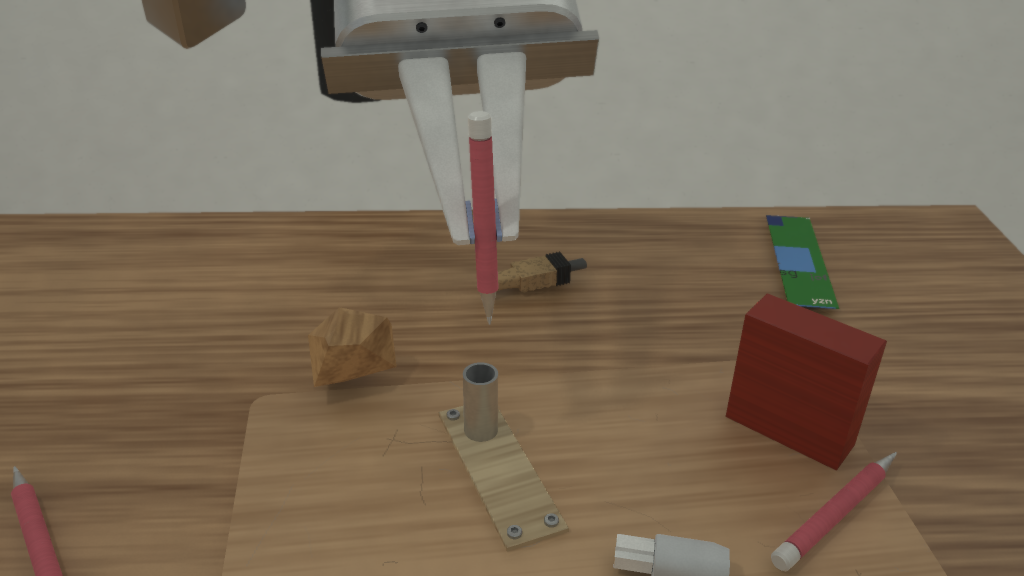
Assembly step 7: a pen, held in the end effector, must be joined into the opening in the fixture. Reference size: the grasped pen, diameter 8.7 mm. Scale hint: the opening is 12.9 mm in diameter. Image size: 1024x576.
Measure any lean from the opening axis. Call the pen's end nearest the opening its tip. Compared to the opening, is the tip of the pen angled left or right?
Right.
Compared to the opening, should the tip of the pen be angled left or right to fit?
Left.
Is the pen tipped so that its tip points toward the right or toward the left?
Its tip points toward the right.
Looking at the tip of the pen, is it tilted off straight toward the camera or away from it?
Toward
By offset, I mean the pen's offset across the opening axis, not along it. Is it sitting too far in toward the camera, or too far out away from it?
Too far in toward the camera
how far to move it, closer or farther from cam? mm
farther, 3.5 mm
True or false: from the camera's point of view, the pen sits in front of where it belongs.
True
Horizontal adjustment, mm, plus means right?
-4.1 mm
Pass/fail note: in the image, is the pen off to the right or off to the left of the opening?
Off to the right
